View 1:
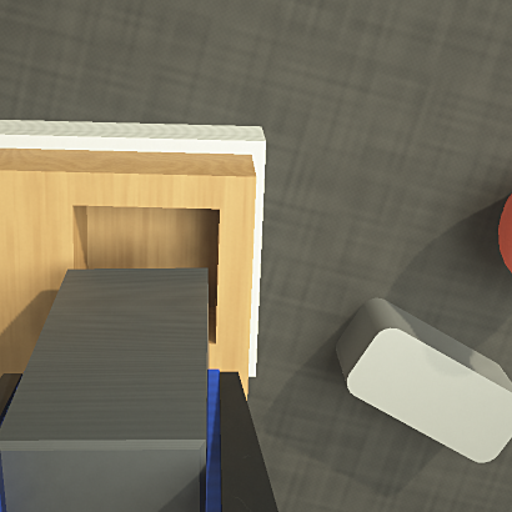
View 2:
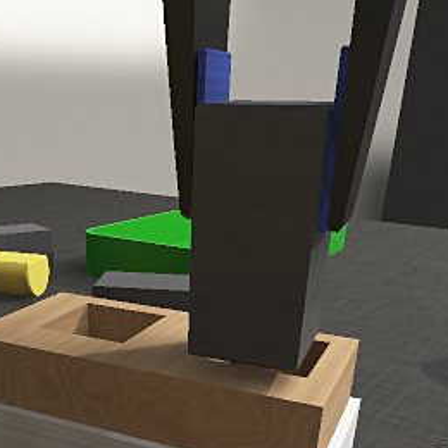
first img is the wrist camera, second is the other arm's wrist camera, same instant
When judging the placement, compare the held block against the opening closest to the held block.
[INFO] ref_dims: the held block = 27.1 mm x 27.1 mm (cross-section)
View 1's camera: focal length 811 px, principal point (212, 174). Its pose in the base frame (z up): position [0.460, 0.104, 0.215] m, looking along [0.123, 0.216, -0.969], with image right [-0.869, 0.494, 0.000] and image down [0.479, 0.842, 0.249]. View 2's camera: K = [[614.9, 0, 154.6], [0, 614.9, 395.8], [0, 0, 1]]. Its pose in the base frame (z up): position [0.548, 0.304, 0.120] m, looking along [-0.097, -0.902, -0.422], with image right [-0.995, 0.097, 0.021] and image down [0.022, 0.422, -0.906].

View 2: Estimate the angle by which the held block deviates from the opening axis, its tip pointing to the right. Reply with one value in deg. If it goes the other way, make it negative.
+1

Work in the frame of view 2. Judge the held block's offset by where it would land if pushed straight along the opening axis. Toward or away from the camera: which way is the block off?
Toward the camera

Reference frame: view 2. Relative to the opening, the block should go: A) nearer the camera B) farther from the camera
B

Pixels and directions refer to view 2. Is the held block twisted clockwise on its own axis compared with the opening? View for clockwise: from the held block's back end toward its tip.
No

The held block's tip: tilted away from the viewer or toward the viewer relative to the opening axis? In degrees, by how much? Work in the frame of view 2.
Away, 2 degrees

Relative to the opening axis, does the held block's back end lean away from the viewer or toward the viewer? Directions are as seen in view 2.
Toward

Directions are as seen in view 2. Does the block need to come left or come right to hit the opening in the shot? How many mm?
Right, 3 mm

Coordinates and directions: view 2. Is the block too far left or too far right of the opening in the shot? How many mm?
Left, 3 mm
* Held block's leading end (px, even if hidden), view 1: (140, 329)
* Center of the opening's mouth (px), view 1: (145, 276)
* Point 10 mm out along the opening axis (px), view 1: (141, 295)
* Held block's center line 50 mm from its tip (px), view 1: (110, 498)
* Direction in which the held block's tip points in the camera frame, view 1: [0.00, -0.29, 0.96]
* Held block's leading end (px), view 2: (255, 345)
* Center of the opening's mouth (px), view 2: (266, 349)
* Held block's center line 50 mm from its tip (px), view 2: (272, 135)
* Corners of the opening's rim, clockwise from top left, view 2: (197, 357), (233, 326), (330, 342), (307, 378)
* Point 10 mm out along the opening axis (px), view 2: (270, 314)
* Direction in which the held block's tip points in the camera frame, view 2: [0.00, 0.89, 0.46]
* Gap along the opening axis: 4 mm
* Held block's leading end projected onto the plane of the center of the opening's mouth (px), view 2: (253, 360)
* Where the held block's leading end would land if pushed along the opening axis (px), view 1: (142, 320)

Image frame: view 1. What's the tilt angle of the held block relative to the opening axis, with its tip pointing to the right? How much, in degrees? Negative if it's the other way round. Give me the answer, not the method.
0
